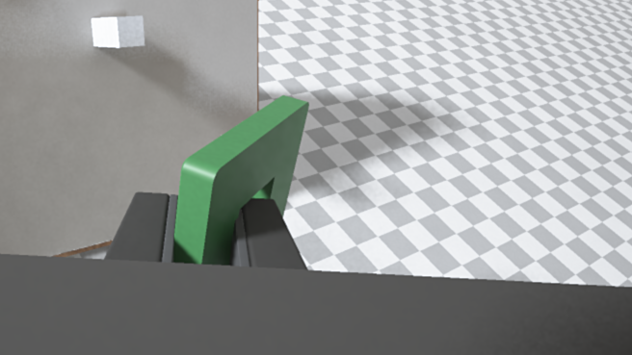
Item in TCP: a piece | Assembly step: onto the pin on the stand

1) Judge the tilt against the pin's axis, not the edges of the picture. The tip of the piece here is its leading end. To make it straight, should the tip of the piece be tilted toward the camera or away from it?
The tip should be tilted 31° away from the camera.

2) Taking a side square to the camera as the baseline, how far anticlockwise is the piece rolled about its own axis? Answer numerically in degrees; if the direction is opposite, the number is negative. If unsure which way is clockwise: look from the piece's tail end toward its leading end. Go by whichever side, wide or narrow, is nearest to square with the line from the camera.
34

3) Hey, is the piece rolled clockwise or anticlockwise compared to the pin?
anticlockwise

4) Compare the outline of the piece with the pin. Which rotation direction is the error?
Counterclockwise

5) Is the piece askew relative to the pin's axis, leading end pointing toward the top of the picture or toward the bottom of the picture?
up

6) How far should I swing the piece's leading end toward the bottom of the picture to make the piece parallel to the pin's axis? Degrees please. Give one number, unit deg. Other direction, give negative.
4

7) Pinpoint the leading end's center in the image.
(225, 216)

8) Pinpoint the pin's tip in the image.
(131, 31)

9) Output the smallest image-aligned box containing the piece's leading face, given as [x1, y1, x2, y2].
[161, 92, 284, 349]

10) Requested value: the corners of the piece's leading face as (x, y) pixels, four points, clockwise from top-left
(180, 160), (284, 92), (252, 249), (161, 349)

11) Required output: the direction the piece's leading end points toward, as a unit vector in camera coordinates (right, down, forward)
[-0.85, -0.35, 0.40]

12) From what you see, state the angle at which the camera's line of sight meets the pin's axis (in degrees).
25

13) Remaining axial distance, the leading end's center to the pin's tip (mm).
43.5 mm

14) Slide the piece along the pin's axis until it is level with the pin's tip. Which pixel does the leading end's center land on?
(115, 161)
